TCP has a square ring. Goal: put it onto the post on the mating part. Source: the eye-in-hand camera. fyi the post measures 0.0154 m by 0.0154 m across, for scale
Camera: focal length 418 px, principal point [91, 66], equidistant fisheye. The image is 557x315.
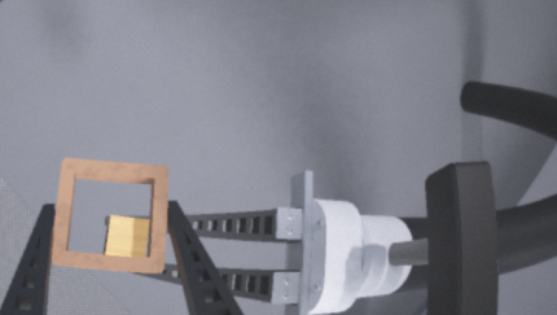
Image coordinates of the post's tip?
[127, 236]
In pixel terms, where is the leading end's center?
[110, 218]
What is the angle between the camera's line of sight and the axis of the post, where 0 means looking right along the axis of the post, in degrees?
6
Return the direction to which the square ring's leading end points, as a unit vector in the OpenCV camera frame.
[0.00, 0.50, 0.87]
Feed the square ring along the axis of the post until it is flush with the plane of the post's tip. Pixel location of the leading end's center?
[110, 224]
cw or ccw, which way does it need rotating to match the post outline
cw
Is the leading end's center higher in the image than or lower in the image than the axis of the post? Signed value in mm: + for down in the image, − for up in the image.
-4.9
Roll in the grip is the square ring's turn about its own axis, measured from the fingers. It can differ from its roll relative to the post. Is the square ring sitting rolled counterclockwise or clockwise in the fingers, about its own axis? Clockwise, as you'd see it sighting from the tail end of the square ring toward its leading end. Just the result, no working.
clockwise
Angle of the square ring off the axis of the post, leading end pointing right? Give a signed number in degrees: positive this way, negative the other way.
-2
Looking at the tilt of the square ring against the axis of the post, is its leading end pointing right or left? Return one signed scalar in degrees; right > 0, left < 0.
-2
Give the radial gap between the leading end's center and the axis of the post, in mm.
8.4
